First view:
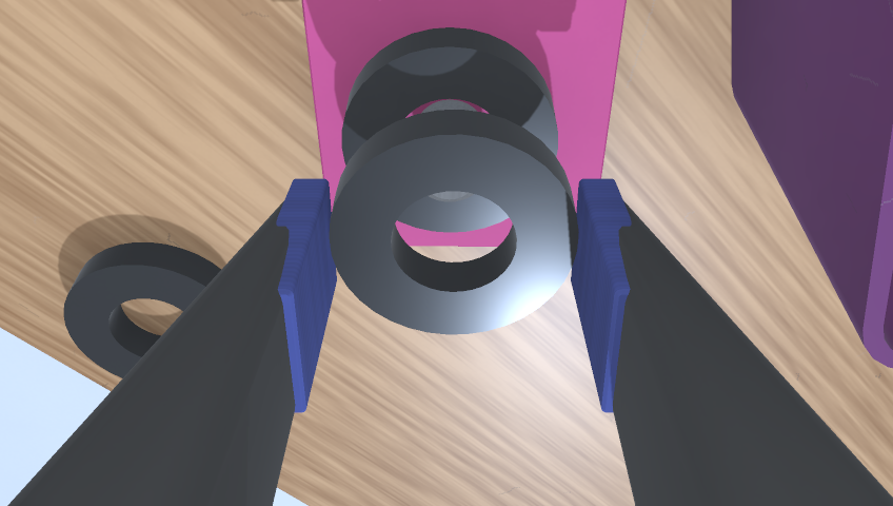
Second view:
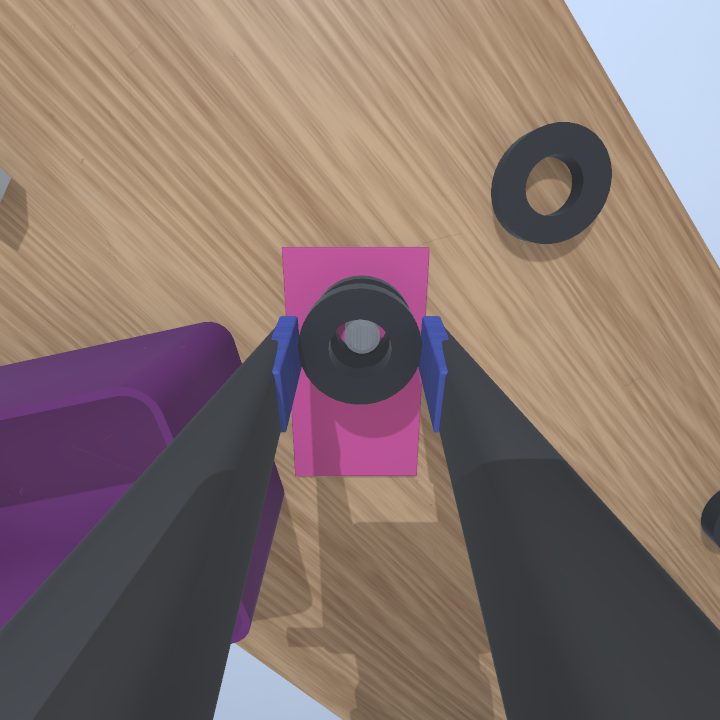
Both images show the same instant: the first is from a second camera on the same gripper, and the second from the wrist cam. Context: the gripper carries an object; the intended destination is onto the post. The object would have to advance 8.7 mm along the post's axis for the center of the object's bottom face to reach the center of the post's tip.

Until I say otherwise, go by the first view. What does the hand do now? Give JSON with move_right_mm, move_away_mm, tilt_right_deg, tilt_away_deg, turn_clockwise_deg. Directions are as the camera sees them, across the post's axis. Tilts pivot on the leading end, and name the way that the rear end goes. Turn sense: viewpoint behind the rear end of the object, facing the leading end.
{"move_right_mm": -0.9, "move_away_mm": -1.5, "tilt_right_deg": 0, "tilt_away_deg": 2, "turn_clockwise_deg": 0}
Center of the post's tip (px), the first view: [449, 178]
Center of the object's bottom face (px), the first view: [453, 215]
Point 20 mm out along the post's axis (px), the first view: [447, 250]
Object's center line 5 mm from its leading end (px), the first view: [453, 232]
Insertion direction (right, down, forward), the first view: [0.01, -0.64, 0.77]
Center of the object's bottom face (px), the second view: [359, 341]
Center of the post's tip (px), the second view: [362, 338]
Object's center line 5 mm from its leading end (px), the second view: [359, 346]
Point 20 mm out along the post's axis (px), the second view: [362, 356]
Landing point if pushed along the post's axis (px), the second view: [359, 334]
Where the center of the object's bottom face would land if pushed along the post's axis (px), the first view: [454, 185]

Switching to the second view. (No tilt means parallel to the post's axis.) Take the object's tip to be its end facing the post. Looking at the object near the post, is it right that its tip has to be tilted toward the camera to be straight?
No

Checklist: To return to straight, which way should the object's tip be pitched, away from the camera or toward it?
The tip should be pitched 1.9° away from the camera.
